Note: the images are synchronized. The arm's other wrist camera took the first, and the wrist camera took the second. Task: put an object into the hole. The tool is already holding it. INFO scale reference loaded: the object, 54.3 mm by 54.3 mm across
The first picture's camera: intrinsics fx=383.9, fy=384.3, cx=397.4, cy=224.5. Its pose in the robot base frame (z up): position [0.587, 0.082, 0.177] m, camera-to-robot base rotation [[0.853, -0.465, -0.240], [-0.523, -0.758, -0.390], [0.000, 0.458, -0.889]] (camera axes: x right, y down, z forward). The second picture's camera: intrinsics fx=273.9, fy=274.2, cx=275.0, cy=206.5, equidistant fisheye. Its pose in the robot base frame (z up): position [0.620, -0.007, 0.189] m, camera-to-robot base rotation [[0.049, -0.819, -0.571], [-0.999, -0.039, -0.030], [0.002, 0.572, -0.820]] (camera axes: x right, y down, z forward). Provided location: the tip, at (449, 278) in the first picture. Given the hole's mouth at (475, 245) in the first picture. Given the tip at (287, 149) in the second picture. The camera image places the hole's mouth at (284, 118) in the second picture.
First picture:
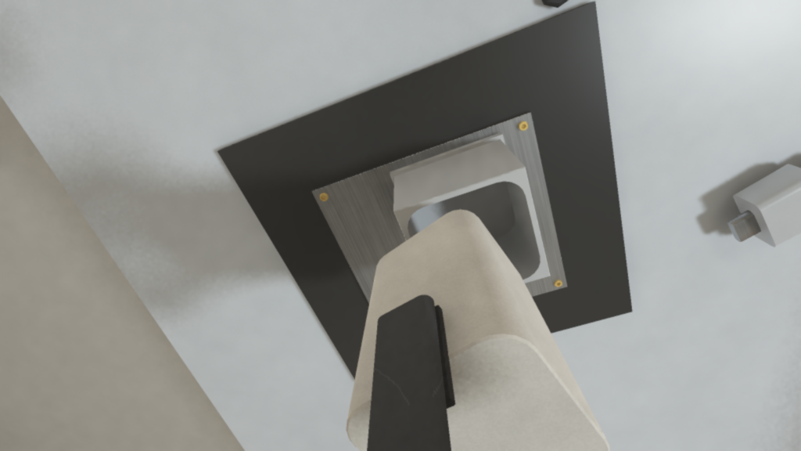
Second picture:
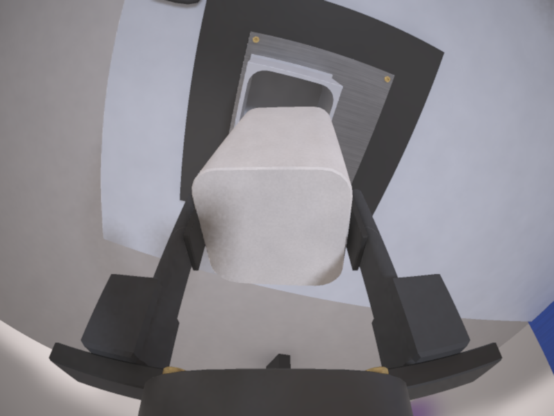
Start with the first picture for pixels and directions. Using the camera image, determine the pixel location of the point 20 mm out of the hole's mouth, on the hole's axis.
(483, 269)

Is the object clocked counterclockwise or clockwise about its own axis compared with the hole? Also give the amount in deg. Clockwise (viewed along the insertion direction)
17° counterclockwise

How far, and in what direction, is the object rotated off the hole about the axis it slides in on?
17 degrees counterclockwise

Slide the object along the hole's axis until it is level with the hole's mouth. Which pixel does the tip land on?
(446, 265)

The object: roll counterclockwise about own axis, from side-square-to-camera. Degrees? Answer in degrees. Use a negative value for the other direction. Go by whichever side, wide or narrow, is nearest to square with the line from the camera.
26

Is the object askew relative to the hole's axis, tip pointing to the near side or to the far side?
far side

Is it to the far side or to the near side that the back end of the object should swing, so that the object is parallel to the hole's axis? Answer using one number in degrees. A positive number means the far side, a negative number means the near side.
6

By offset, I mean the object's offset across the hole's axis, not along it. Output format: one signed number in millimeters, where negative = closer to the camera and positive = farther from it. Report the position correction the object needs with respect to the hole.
-6.8

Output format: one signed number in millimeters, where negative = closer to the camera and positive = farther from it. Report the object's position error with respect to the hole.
6.8

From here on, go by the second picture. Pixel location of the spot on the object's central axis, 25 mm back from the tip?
(284, 165)

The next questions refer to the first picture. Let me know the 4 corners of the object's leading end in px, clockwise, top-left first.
(368, 267), (465, 201), (529, 289), (435, 343)

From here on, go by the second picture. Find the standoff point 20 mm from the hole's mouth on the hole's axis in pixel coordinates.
(285, 127)

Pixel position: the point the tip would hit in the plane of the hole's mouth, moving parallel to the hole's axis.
(286, 142)

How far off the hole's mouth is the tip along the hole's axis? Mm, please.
11.0 mm

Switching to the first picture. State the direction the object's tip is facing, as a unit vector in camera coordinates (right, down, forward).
[0.04, -0.37, 0.93]

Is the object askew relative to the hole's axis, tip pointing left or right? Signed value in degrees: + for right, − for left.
0

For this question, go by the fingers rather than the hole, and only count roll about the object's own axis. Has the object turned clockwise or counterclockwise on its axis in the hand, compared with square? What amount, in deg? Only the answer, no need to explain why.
3° counterclockwise

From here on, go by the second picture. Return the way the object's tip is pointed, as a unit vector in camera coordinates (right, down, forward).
[0.10, -0.55, 0.83]

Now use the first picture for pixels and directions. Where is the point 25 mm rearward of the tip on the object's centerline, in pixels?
(454, 309)

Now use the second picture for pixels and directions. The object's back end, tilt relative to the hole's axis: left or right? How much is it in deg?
6° left

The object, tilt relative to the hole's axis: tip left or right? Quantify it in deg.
6° right
